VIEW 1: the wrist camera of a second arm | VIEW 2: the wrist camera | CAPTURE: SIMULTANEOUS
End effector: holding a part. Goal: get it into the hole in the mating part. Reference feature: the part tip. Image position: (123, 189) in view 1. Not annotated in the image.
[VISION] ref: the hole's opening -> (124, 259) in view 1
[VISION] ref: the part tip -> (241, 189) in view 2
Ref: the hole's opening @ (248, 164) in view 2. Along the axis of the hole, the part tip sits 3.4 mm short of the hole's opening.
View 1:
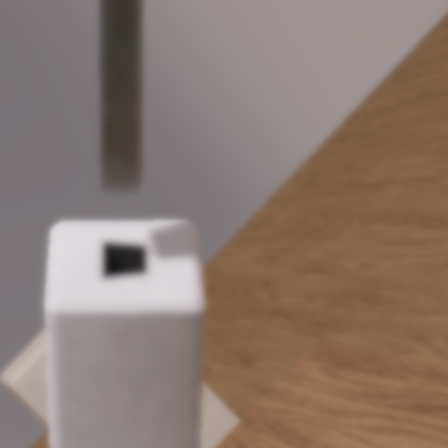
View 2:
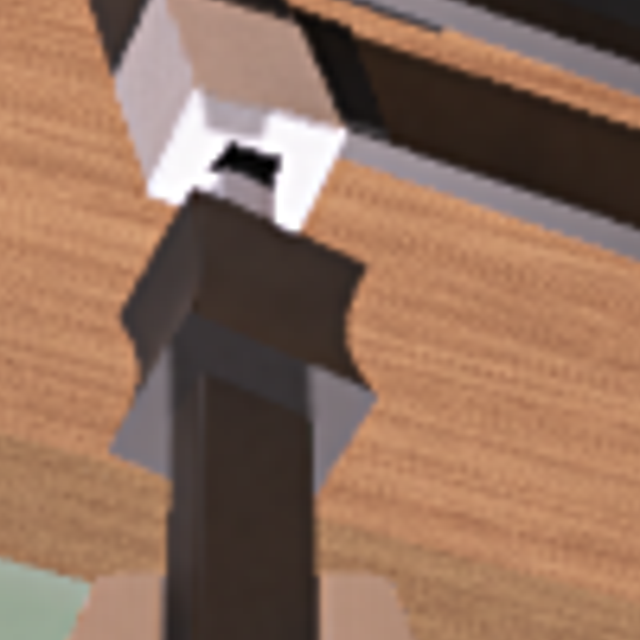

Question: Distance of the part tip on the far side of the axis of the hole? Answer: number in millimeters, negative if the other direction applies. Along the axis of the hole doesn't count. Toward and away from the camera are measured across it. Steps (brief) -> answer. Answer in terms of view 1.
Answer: View 1: leading end at (123, 189), hole at (124, 259)
View 2: leading end at (241, 189), hole at (248, 164)
Let g be the gap along the axis, d the offset away from view 1's camera, and s the offset to the right in view 1
s ≈ -0.1 mm
In view 1 it looks 3.6 mm out along the axis: 0.91 g + 0.41 d = 3.6
In view 2 it looks 1.3 mm out along the axis: 0.56 g - 0.56 d - 0.61 s = 1.3
Solving: g = 3.4 mm, d = 1.2 mm
Answer: 1.2

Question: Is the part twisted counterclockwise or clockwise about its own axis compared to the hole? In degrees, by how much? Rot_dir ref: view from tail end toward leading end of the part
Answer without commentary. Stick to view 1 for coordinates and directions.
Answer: 3° clockwise

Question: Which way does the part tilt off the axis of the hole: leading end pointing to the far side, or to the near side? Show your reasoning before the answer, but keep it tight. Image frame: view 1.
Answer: If it were straight, the part would be seen about 68° from end-on
It's seen about 81° from end-on
Its tail end leans 81 - 68 = 13° to the far side, so its leading end points to the near side
Answer: near side
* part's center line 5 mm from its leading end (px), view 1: (122, 91)
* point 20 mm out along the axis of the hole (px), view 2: (316, 344)
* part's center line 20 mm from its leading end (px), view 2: (241, 354)
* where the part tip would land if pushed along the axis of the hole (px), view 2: (230, 160)
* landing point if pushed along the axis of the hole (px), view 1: (123, 249)

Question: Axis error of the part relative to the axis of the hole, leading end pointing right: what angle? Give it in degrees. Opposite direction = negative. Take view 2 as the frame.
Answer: 9

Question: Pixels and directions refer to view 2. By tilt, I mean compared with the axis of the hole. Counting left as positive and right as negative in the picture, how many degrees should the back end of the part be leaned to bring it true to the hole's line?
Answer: -9°

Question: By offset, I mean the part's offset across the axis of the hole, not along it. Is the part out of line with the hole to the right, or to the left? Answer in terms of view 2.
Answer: left

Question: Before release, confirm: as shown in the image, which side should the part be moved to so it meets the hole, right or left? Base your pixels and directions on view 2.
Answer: Right
